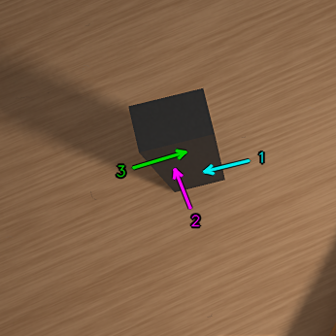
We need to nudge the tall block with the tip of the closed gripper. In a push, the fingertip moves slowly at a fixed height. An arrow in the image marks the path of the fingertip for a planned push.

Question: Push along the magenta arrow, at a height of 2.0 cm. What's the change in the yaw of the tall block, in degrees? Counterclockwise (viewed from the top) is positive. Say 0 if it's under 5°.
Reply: -30

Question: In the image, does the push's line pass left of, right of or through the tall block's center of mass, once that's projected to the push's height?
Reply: Left of it

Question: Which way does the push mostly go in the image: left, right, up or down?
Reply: up

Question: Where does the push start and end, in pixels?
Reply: From [190, 207] to [175, 169]
